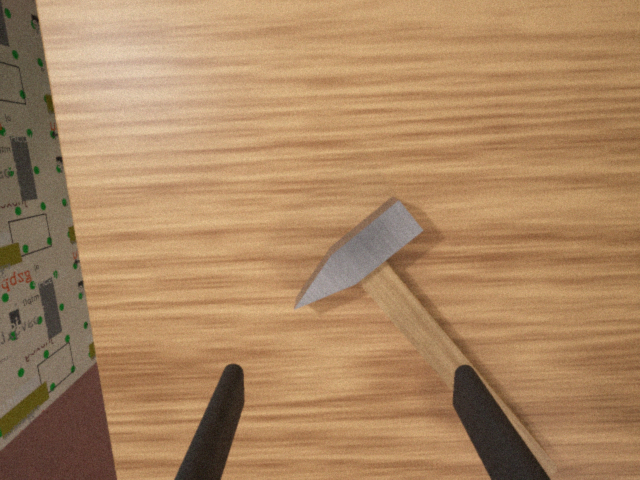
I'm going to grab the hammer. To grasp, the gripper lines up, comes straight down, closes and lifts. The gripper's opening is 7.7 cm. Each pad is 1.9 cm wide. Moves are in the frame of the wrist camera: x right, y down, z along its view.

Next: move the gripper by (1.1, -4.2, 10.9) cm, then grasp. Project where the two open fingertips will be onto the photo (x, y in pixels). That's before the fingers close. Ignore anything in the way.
(292, 260) and (415, 260)

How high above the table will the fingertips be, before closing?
0.8 cm

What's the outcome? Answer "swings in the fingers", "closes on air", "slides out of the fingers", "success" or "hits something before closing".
success

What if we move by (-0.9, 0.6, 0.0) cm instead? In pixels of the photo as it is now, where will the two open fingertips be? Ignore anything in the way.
(220, 403) and (430, 404)

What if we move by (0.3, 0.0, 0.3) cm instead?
(254, 385) and (459, 386)

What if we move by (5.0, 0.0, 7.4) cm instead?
(360, 339) and (503, 340)

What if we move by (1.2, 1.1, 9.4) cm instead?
(292, 350) and (423, 350)
